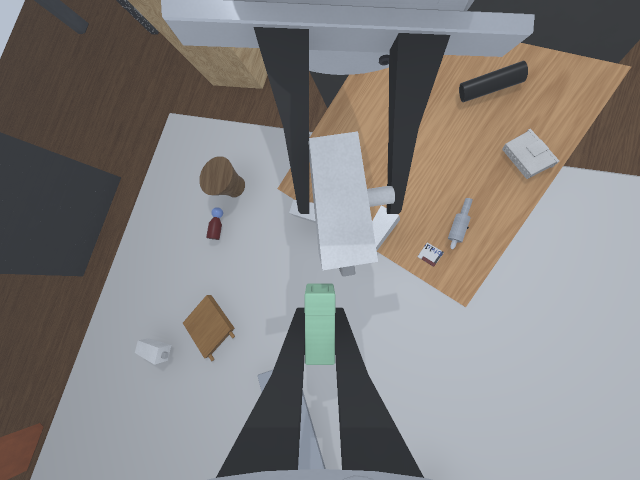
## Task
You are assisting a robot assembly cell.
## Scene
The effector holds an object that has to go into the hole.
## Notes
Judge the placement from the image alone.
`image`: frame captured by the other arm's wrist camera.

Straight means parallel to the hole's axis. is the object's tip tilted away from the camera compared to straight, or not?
yes
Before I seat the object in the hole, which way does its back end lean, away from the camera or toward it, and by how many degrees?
Toward the camera, by 8 degrees.
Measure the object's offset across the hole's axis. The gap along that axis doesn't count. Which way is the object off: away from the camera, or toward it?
away
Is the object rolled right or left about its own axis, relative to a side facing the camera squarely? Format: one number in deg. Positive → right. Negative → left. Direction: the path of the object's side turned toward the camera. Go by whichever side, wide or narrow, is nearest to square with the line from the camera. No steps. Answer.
+7
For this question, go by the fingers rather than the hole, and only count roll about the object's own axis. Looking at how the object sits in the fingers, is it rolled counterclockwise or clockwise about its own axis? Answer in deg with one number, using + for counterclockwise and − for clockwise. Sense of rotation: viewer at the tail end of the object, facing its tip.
0
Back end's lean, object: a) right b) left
b
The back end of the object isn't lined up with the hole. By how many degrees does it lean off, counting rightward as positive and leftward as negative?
-8°
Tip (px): (347, 272)
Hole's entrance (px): (320, 288)
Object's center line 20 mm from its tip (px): (340, 217)
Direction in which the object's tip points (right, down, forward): [0.14, 0.96, 0.24]
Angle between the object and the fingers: 11°
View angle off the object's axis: 69°
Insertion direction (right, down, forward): [0.00, 0.99, 0.12]
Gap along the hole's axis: 0.37 cm
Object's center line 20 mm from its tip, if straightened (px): (348, 216)
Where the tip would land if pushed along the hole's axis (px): (347, 282)
